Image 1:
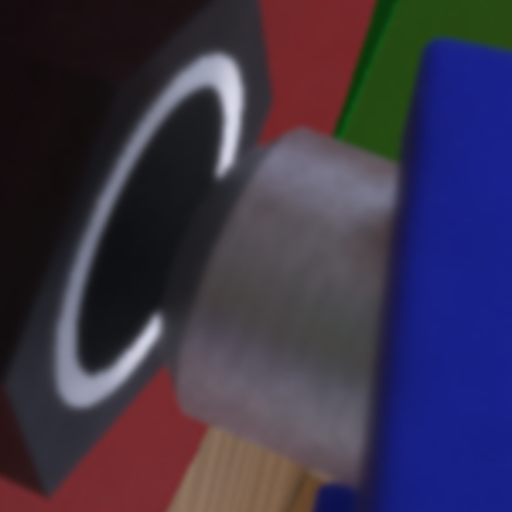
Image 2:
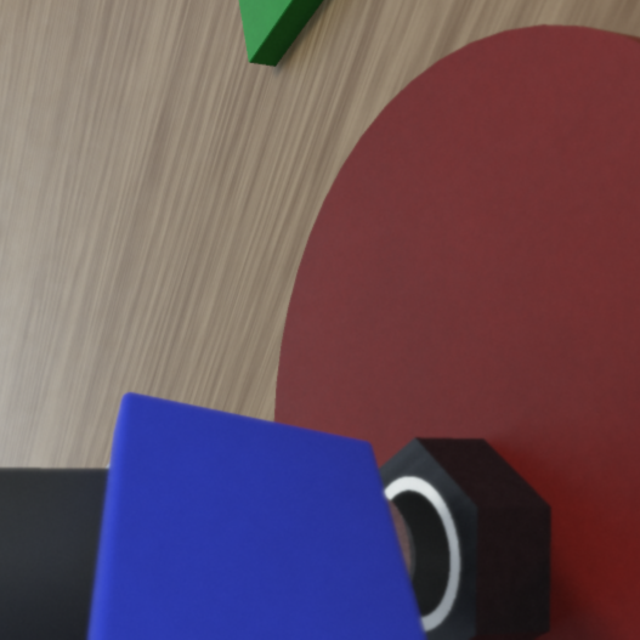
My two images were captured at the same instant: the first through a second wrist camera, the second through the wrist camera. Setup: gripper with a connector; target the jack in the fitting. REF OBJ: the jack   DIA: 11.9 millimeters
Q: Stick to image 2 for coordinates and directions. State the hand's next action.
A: It's lined up and straight, so slide it straight in.
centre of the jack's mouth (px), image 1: (152, 229)
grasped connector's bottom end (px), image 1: (209, 253)
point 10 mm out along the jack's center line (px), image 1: (388, 329)
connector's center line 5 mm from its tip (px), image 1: (327, 302)
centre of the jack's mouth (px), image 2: (412, 552)
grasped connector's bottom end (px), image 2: (390, 552)
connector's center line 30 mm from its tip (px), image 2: (85, 559)
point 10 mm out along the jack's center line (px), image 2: (319, 555)
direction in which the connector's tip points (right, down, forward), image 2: [0.94, 0.06, 0.34]
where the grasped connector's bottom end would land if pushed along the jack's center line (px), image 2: (412, 552)
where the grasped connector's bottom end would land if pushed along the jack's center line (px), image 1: (152, 229)
